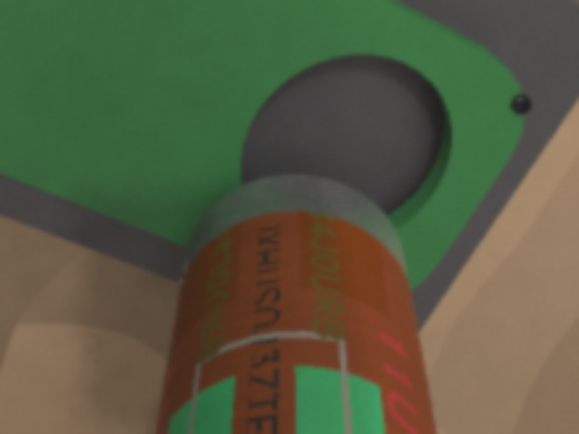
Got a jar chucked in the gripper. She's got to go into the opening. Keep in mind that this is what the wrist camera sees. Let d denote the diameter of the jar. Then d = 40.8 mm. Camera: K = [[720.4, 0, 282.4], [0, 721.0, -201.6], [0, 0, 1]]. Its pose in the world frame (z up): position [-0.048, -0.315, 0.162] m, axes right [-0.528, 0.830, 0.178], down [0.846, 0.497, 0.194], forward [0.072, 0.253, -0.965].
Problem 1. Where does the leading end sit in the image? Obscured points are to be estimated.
(294, 261)
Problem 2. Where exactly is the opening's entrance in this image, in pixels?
(348, 154)
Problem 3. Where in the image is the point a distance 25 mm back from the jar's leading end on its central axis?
(295, 396)
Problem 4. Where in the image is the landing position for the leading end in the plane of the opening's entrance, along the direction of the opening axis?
(289, 236)
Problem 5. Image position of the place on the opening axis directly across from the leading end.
(357, 175)
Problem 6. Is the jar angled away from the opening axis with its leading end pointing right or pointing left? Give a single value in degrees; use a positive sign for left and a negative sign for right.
-11
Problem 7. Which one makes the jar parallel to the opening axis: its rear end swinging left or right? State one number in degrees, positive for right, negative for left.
11
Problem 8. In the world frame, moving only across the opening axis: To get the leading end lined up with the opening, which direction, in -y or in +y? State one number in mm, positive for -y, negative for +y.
-1.0
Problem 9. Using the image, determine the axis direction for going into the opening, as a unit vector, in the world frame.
[0.00, 0.00, -1.00]
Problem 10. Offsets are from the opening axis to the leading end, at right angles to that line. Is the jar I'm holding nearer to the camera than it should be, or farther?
It's farther than it should be.
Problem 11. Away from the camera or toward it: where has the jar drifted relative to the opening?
Away from it
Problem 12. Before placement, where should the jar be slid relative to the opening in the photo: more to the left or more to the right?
It should be slid more to the right.
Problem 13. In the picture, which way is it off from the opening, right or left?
left
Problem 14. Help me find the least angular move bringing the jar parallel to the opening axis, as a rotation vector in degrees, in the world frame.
[-9, -7, 0]
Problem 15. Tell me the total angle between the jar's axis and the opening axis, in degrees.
11 degrees
